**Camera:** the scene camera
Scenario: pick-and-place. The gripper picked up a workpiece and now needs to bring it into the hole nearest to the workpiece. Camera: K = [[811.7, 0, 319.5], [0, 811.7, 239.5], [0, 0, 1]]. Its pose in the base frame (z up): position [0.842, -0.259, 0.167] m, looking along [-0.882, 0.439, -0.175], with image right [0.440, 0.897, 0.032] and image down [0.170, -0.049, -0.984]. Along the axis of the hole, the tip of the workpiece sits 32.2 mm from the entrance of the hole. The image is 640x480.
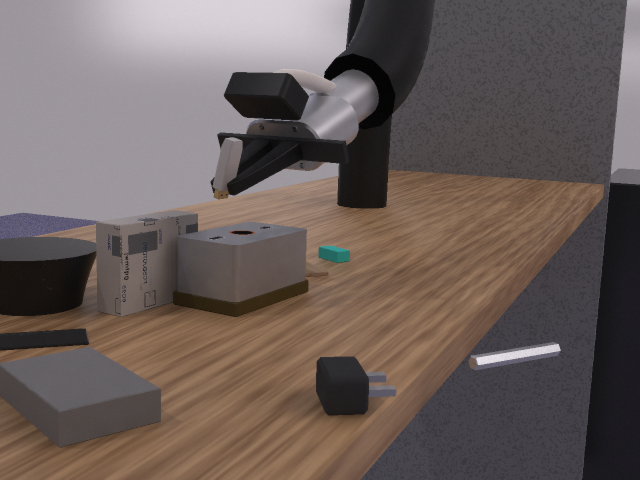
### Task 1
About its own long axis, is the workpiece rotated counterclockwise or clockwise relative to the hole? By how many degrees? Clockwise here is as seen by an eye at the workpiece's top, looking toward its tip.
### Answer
Can't tell exactly from this view: somewhere between 15° clockwise and 15° counterclockwise. I'd look again from closer, or from another side.

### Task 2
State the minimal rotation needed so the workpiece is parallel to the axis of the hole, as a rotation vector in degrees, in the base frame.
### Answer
[8, -12, 0]

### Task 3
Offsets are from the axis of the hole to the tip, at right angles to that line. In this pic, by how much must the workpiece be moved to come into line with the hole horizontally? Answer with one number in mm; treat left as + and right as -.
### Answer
+3.1 mm

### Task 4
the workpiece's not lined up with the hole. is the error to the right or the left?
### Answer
to the right

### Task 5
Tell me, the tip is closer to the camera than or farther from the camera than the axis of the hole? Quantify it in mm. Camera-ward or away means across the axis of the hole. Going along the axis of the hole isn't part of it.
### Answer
Can't tell exactly from this view: probably between 17.0 mm closer and 2.0 mm farther. A closer look or another angle would help.

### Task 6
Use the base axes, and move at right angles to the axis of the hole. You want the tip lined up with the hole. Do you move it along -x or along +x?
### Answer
-x

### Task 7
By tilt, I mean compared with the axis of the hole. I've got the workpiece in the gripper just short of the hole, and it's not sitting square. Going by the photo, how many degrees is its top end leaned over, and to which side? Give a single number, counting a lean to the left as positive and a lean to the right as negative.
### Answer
-12°

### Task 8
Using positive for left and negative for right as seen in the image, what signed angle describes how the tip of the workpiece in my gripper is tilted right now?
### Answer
12°

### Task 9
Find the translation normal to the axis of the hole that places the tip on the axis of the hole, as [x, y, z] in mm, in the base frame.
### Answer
[-4.0, -1.9, 0.0]

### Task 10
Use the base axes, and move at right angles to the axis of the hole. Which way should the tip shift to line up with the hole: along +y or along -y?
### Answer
-y

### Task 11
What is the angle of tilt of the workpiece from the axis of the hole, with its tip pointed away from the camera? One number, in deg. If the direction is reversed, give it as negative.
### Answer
+9

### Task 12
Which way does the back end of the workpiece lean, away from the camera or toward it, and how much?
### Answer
Toward the camera, 9 degrees.

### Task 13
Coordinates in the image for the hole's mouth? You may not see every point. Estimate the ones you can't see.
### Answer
[216, 238]

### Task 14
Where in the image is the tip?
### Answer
[220, 197]

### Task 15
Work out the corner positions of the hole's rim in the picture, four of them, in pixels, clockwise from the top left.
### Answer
[207, 238], [218, 236], [224, 237], [214, 239]

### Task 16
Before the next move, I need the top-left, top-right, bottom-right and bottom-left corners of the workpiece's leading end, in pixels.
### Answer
[212, 197], [223, 195], [228, 198], [218, 199]

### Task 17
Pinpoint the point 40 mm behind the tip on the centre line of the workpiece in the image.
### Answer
[231, 148]

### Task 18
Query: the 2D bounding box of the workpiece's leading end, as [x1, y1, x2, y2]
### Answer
[212, 195, 228, 199]

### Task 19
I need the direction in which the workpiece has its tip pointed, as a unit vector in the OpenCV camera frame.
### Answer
[-0.25, 0.92, 0.30]

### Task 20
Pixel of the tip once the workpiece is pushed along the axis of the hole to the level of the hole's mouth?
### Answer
[220, 238]
